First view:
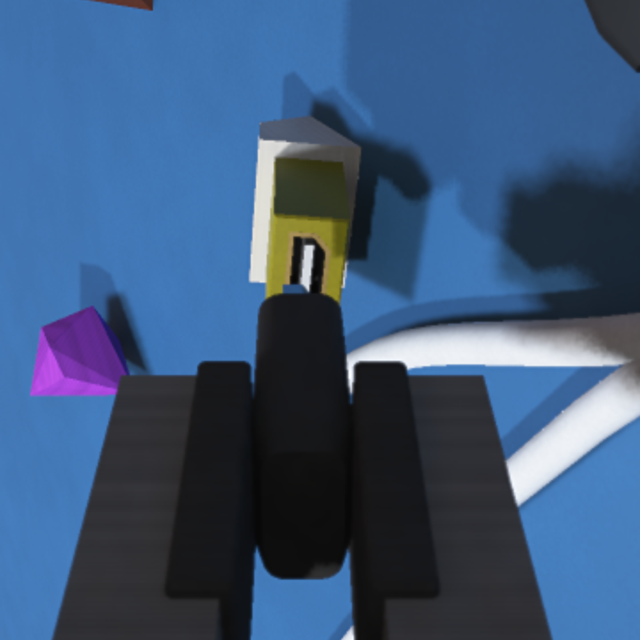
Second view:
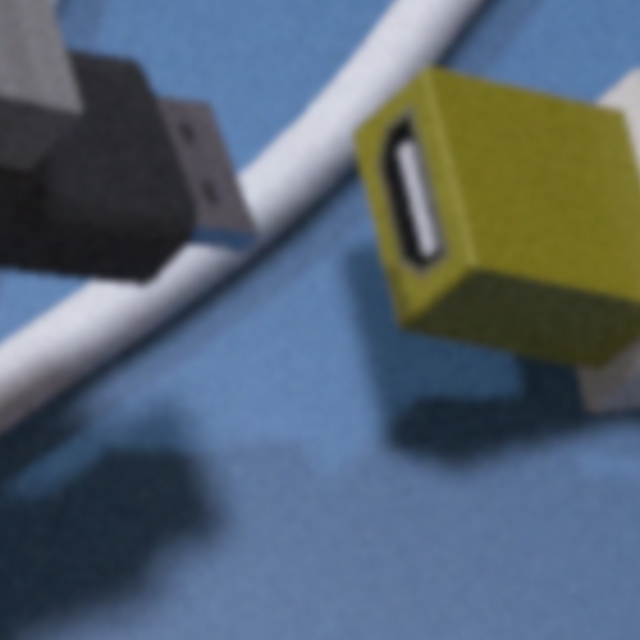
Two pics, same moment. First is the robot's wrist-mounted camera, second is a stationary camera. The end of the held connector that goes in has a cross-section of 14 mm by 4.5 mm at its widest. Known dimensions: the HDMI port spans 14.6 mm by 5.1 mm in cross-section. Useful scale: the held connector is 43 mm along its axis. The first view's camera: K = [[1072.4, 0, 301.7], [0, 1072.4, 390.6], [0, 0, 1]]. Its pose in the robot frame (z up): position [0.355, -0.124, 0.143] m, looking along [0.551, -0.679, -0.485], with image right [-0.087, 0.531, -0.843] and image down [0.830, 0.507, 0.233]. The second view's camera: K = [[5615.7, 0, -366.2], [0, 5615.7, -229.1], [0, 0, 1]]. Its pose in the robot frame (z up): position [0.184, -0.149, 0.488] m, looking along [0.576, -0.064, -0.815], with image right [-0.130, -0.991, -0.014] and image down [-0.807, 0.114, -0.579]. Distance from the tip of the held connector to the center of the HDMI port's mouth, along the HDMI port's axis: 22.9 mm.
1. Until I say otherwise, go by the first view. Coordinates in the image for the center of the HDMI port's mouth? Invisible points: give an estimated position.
(306, 280)

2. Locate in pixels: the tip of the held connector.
(299, 331)

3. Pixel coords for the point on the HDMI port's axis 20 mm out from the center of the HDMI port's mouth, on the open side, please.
(309, 347)

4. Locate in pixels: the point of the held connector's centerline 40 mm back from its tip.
(302, 499)

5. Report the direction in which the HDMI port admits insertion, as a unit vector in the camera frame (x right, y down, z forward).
[-0.02, -0.55, 0.83]

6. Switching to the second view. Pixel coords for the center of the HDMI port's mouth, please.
(409, 197)

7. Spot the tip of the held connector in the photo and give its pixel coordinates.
(222, 182)

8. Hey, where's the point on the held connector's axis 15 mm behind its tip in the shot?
(85, 165)

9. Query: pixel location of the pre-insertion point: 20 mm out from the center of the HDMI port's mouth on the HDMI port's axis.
(228, 159)

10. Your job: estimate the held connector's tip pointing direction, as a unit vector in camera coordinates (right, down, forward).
[0.83, 0.14, 0.53]

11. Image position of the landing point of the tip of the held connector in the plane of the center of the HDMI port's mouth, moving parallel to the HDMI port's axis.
(430, 226)

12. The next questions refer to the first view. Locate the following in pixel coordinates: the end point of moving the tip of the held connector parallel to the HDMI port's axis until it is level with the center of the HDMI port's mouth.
(297, 255)

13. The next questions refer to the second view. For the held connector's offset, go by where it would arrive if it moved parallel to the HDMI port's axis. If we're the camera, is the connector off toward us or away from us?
toward us

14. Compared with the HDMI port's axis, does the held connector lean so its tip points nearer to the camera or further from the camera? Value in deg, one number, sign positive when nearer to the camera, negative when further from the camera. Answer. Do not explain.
-4

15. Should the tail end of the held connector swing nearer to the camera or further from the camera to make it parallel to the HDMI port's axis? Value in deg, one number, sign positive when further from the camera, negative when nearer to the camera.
4

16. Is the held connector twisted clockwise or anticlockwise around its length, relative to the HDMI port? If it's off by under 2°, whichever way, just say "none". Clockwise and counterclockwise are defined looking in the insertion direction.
Anticlockwise

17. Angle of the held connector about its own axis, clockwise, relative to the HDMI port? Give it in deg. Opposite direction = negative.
-5

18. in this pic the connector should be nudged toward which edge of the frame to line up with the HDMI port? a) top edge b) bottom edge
a

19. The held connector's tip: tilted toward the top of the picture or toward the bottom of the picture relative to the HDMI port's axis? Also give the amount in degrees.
Up, 3°

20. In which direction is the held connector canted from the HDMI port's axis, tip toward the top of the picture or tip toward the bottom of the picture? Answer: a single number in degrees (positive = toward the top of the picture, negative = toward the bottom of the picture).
3

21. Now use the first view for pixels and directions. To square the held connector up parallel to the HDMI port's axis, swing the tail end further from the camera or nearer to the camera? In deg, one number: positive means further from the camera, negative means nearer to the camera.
5

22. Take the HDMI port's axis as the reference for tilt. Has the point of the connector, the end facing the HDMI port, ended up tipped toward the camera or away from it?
Away from it
